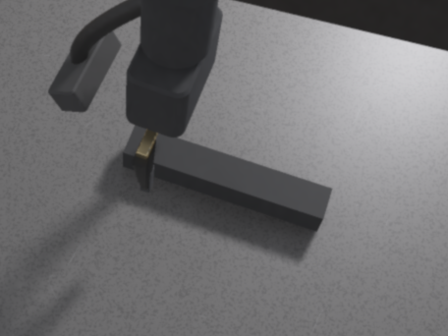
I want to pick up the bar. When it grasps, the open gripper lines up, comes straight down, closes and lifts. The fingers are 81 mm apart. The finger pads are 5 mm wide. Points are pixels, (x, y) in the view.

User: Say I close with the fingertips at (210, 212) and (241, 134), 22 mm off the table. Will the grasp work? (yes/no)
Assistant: yes
